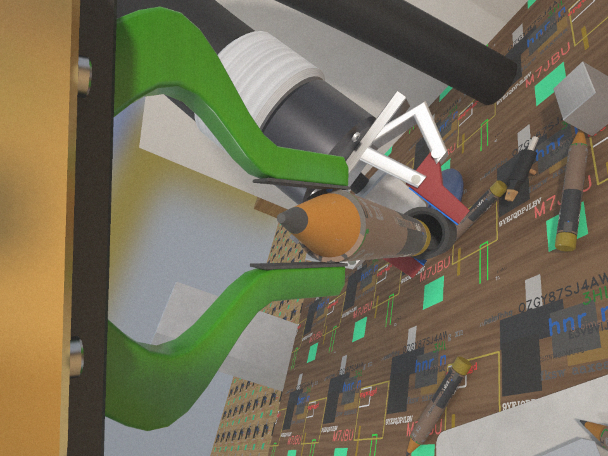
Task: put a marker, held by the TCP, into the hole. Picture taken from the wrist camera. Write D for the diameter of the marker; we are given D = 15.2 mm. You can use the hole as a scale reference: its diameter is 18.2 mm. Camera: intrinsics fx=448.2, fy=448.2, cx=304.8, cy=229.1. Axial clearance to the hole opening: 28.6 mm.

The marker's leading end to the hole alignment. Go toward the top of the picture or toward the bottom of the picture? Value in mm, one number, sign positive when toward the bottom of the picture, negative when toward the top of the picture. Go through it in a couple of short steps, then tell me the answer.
Leading end at (411, 237), hole at (421, 233)
Gap along the axis ≈ 28.6 mm
Pushed straight in, it lands at (422, 236)
Its miss has a component of 3.5 px toward the bottom of the picture
Scale that way ≈ 2.16 px/mm
Offset = 3.5 / 2.16 = 1.6 mm
Answer: -1.6
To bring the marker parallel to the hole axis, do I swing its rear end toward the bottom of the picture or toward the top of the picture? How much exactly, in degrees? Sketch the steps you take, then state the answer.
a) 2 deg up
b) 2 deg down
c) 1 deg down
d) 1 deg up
Leading end at (411, 237)
50 mm back along its center line: (383, 233)
If it were straight, that would be at (383, 239)
The difference has a component of 6.2 px toward the top of the picture
At about 3.31 px/mm, that's 6.2 / 3.31 = 1.9 mm
Its rear end leans asin(1.9 / 50) = 2° that way, so its leading end points toward the bottom of the picture
Answer: b
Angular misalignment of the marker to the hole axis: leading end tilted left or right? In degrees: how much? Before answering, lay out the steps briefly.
Leading end at (411, 237)
50 mm back along its center line: (383, 233)
If it were straight, that would be at (383, 239)
The difference has a component of 0.5 px right
At about 3.27 px/mm, that's 0.5 / 3.27 = 0.2 mm
Its rear end leans asin(0.2 / 50) = 0° that way
Answer: 0 deg
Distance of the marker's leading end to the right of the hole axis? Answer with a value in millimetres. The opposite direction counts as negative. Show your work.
Leading end at (411, 237), hole at (421, 233)
Gap along the axis ≈ 28.6 mm
Pushed straight in, it lands at (422, 236)
Its miss has a component of 0.6 px right
Scale that way ≈ 2.2 px/mm
Offset = 0.6 / 2.2 = 0.3 mm
Answer: 0.3
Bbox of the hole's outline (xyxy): [402, 213, 442, 252]
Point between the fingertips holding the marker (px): (340, 226)
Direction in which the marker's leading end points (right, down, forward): [0.39, 0.04, 0.92]
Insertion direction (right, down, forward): [0.39, 0.00, 0.92]
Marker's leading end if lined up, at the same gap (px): (411, 233)
